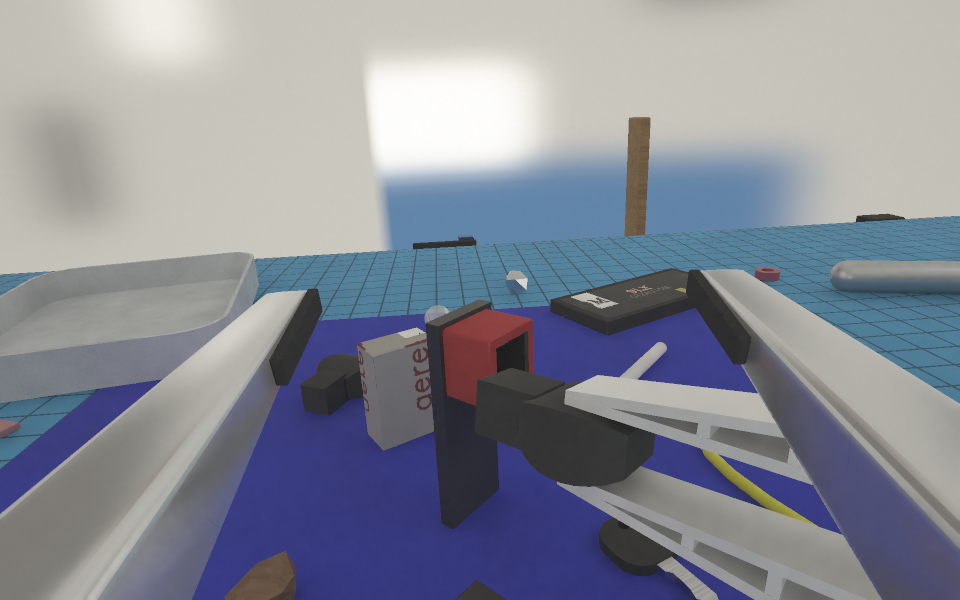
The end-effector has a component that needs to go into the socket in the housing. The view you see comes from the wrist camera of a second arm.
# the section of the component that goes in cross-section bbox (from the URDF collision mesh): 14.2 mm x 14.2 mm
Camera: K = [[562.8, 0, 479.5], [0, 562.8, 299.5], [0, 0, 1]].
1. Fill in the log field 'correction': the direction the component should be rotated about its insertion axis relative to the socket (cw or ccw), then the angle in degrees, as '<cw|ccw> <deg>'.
ccw 10

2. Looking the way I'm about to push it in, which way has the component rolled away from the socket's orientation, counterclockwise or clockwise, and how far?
Clockwise, 10°.

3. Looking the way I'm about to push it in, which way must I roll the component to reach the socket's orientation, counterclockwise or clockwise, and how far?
Counterclockwise, 10°.

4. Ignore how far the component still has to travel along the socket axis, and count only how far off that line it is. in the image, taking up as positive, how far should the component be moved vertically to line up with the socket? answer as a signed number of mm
+10.8 mm

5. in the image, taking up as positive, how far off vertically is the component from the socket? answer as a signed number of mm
-10.8 mm

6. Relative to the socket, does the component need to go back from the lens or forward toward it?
Back from the lens, 18.3 mm.

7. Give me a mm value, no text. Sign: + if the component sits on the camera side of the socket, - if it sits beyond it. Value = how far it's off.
18.3
